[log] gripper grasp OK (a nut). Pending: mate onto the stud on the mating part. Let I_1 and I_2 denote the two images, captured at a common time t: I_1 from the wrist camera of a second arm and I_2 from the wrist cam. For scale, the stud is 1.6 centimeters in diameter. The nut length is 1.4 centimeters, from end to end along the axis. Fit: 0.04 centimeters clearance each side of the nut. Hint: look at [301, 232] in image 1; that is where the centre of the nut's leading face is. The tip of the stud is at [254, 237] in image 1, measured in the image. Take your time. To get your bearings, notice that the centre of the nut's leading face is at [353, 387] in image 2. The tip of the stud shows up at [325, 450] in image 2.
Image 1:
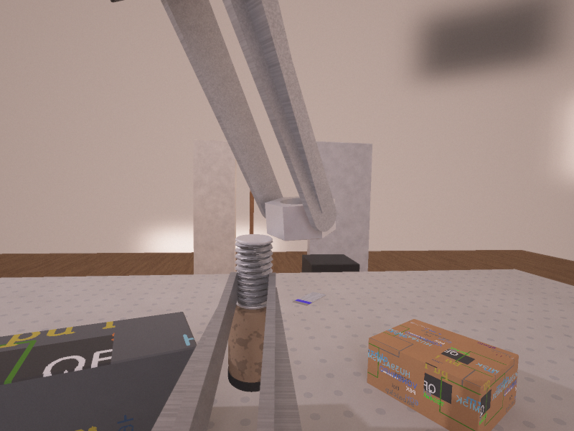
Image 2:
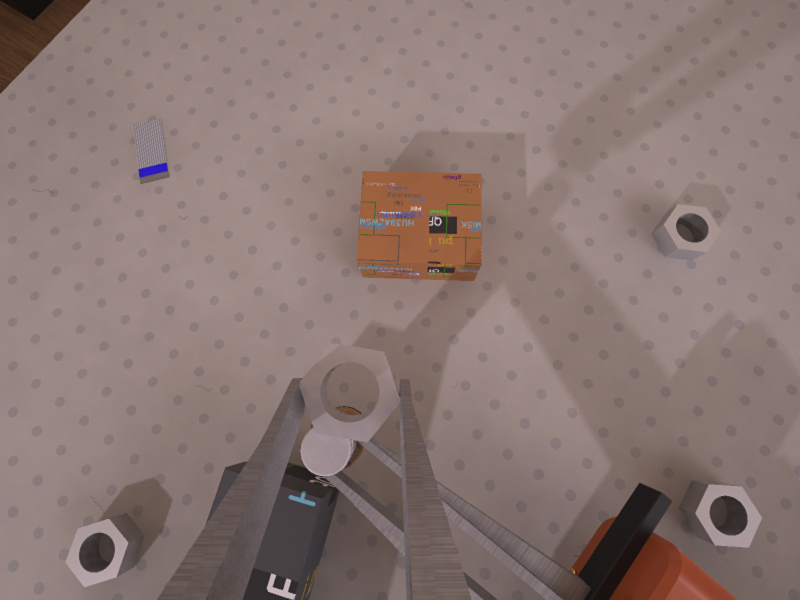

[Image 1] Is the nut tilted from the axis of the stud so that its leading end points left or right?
Right
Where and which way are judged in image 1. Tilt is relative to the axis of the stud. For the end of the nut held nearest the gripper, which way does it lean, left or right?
left
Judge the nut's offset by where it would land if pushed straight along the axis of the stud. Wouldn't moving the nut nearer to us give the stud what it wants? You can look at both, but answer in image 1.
Yes
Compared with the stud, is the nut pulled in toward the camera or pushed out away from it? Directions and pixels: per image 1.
Pushed out
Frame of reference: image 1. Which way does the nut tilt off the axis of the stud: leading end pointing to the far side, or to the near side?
Far side
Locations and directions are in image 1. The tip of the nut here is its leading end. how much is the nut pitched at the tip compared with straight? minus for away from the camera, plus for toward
-2.9°
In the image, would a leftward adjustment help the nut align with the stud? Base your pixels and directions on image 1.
Yes
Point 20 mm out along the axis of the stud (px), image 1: [254, 189]
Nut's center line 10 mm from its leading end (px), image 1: [300, 209]
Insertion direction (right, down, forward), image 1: [-0.02, 0.99, 0.15]
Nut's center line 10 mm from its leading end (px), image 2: [350, 391]
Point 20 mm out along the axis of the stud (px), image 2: [315, 460]
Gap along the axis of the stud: 1.6 mm
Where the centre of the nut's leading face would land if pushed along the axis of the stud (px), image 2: [354, 387]
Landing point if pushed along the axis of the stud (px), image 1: [301, 235]
